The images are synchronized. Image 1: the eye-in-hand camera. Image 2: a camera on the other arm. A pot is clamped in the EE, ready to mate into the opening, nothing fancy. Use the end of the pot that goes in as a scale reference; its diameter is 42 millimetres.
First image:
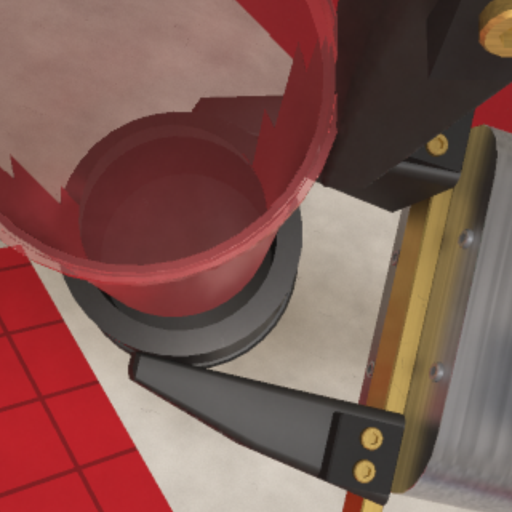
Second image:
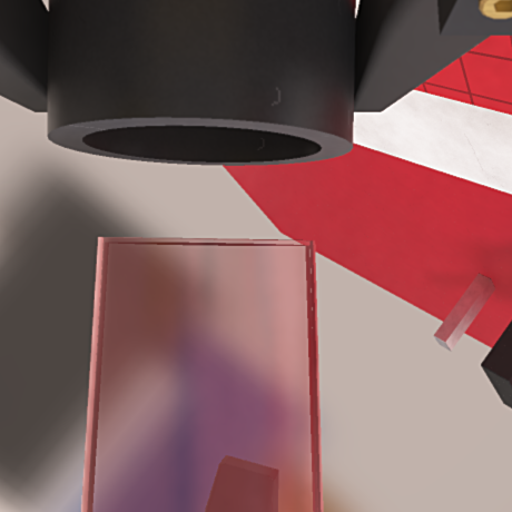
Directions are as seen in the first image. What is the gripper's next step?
It's lined up and straight, so push it straight in.
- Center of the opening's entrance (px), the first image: (179, 232)
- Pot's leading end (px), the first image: (173, 218)
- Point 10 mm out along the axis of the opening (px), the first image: (176, 222)
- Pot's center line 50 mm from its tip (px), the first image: (151, 139)
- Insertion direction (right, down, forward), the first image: [0.00, 0.06, 1.00]
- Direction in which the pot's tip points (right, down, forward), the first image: [0.00, 0.06, 1.00]
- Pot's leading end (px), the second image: (208, 238)
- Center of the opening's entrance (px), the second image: (204, 147)
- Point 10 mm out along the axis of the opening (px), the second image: (204, 198)
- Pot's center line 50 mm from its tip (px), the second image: (205, 489)
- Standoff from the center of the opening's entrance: 18 mm
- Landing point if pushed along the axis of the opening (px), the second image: (210, 147)
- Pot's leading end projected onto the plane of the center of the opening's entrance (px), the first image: (178, 237)
